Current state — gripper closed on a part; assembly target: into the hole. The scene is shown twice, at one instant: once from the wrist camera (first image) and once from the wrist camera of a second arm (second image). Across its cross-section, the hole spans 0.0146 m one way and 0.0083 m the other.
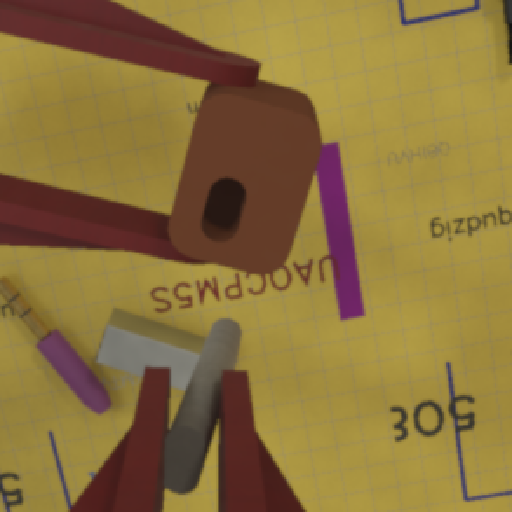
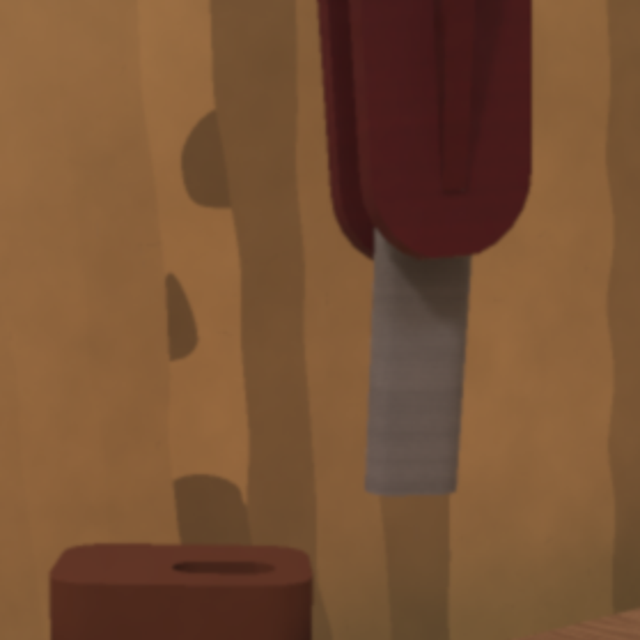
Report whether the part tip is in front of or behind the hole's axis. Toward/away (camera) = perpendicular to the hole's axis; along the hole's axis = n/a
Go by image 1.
behind

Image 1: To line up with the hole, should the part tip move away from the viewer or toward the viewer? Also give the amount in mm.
toward, 27.4 mm
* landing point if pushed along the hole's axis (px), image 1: [225, 328]
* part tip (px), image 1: [223, 345]
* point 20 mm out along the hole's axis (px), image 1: [219, 236]

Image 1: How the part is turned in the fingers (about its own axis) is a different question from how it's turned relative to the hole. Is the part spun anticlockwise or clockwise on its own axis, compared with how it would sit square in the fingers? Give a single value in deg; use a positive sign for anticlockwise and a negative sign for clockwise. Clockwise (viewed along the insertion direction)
-6
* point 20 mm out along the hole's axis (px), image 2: [225, 424]
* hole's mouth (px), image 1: [223, 210]
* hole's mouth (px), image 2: [223, 567]
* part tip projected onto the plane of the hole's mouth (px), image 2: [407, 559]
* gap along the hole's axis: 10.2 mm
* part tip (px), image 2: [410, 489]
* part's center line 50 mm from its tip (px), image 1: [187, 446]

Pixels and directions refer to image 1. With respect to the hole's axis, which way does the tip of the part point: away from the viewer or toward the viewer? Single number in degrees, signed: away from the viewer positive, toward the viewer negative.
1
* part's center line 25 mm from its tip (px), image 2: [420, 310]

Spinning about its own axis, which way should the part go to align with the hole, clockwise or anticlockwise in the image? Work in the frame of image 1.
It should go clockwise.

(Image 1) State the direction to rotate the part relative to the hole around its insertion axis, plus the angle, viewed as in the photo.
clockwise, 6°

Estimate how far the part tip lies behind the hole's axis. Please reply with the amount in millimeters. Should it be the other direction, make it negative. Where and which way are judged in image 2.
9.1

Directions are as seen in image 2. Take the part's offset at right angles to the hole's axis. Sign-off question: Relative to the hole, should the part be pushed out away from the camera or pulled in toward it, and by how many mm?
In toward the camera, 9.1 mm
